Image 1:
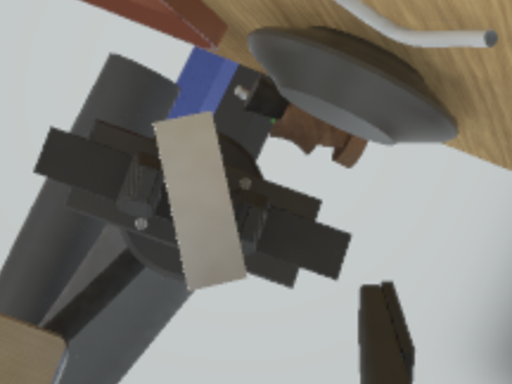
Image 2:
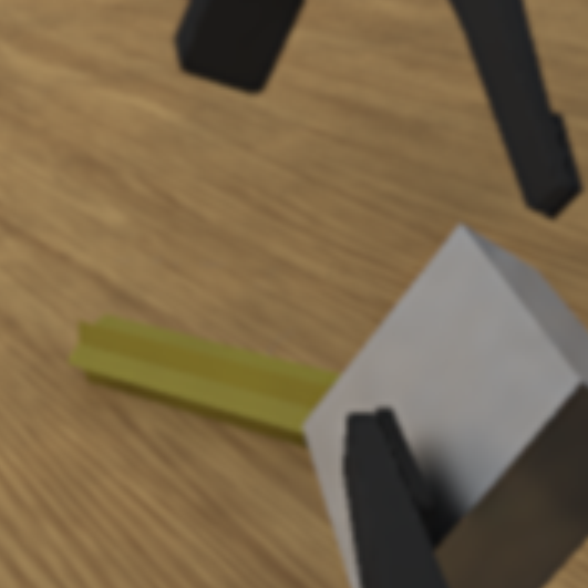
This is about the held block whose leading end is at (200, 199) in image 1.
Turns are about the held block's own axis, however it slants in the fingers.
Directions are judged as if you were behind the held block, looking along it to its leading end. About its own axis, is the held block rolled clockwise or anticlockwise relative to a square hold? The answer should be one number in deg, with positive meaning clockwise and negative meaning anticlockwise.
32
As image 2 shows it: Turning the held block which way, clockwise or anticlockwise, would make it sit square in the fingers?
Anticlockwise
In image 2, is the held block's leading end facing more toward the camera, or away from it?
Away
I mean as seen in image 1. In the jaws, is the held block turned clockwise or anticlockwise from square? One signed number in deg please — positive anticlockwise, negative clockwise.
32
